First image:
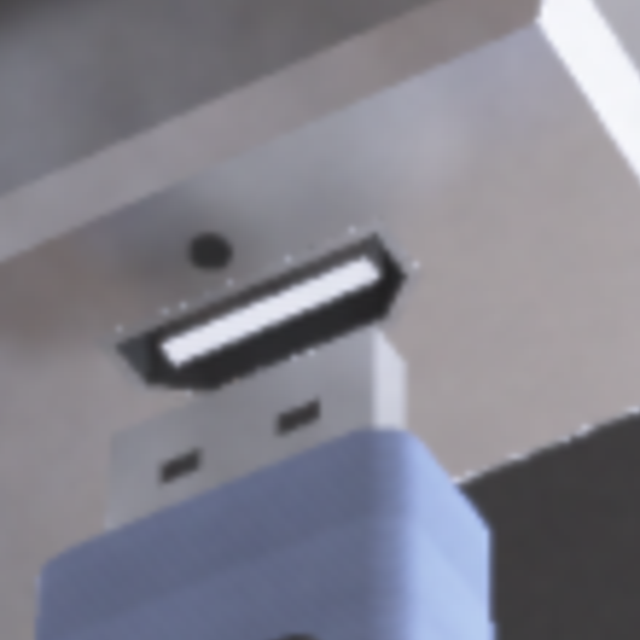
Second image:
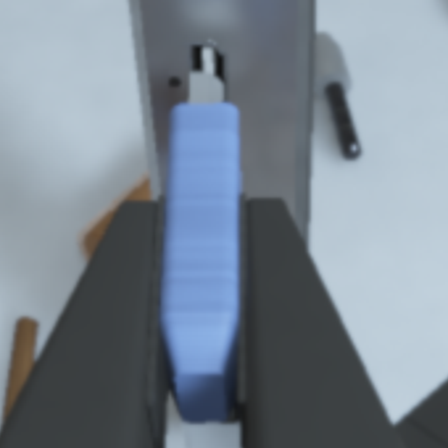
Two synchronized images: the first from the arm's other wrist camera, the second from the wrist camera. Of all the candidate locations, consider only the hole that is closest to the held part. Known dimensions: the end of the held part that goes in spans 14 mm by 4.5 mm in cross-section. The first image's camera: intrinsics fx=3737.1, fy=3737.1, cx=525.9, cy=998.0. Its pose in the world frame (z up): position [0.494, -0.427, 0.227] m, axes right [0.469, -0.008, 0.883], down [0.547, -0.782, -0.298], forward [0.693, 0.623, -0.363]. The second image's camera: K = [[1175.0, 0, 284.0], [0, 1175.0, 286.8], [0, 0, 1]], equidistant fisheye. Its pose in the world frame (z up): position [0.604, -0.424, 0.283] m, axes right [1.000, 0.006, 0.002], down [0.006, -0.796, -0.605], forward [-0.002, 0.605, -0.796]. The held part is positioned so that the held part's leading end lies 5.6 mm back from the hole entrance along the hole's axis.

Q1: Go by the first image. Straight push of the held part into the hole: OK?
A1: Yes. It's lined up and straight, so guide it straight in.
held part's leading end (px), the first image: x=266, y=407
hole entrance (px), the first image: x=269, y=323
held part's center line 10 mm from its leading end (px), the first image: x=262, y=565
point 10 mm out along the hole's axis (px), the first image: x=264, y=474
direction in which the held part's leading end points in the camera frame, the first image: [-0.03, -0.80, 0.60]
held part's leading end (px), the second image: x=208, y=106
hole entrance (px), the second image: x=208, y=80
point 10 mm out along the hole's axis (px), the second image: x=207, y=126
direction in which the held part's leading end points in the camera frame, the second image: [-0.03, -0.79, 0.61]
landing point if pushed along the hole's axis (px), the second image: x=208, y=80
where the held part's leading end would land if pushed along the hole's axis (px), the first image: x=268, y=323
